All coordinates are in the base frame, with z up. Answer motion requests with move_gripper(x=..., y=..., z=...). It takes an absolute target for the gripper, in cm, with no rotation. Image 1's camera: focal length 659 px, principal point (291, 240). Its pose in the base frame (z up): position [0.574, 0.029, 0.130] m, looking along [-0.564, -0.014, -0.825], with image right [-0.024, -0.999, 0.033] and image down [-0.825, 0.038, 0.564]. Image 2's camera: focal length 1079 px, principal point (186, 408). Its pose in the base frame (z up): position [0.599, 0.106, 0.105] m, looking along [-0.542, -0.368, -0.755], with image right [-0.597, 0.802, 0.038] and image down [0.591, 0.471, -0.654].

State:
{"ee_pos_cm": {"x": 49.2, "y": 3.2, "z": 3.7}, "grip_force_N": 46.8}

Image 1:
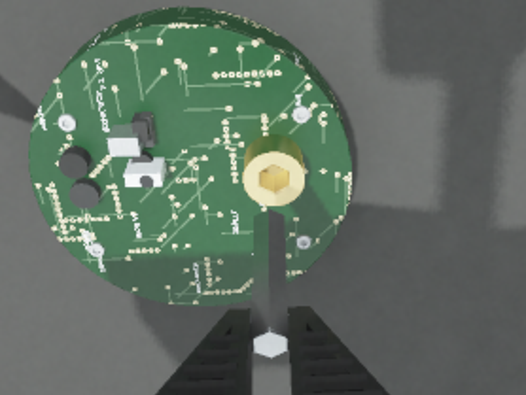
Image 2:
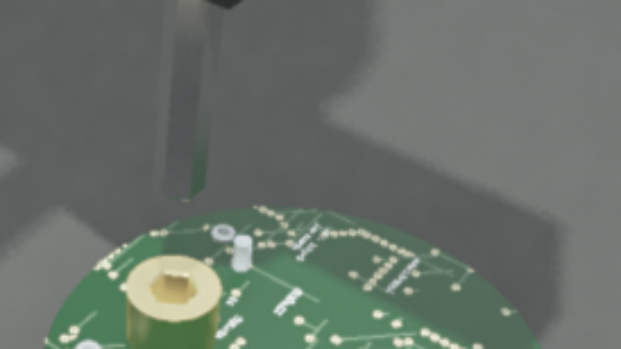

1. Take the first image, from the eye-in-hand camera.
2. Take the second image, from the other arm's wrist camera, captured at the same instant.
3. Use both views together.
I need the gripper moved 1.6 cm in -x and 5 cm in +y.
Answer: move_gripper(x=47.6, y=8.2, z=3.7)

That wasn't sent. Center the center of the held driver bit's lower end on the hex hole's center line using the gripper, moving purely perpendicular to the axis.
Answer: move_gripper(x=49.0, y=3.1, z=3.7)
